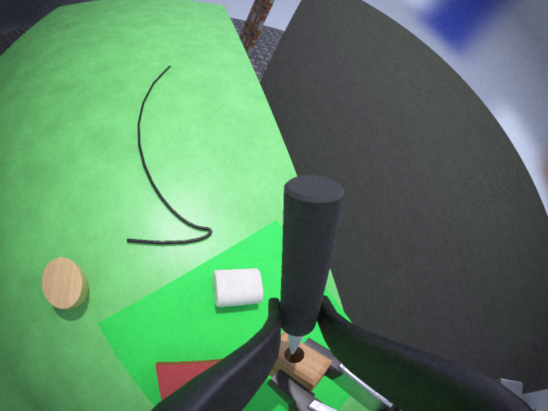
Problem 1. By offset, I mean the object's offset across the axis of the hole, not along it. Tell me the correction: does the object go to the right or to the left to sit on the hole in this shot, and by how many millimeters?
To the right, 1 millimeter
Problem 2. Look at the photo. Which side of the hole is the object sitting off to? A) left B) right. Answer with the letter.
A
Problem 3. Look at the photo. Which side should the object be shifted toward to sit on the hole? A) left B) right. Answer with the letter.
B
